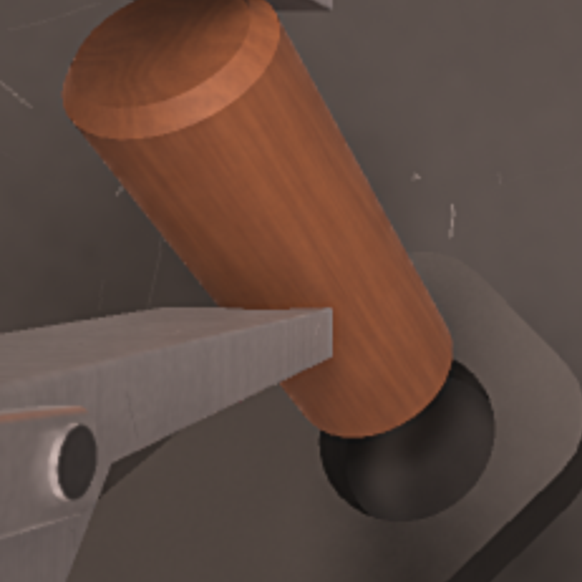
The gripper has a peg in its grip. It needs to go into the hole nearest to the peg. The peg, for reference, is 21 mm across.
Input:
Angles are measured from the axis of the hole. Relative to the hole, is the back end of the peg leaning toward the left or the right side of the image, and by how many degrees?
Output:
Toward the left side, 11 degrees

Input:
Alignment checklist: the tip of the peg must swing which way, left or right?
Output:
left

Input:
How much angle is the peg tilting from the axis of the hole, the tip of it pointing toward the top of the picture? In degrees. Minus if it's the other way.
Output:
-19

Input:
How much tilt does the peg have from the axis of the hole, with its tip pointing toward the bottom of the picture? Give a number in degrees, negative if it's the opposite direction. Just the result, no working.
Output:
19

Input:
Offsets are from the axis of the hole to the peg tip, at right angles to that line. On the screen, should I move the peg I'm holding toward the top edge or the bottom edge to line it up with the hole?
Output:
bottom

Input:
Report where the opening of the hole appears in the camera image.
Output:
(407, 433)

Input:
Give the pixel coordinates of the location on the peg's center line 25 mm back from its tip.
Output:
(304, 259)

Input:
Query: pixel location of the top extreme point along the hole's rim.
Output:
(415, 349)

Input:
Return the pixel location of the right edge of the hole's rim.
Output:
(494, 434)

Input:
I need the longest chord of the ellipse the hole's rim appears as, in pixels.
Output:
181

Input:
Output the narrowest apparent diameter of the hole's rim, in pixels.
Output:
166

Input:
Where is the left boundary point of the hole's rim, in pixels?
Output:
(319, 432)

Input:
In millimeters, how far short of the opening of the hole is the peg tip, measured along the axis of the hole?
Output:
Unclear when looking along the axis: roughly 13 to 32 mm. A look from the side would settle it.

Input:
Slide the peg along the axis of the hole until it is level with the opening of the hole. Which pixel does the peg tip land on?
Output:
(400, 398)

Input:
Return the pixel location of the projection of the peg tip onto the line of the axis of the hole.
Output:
(387, 411)
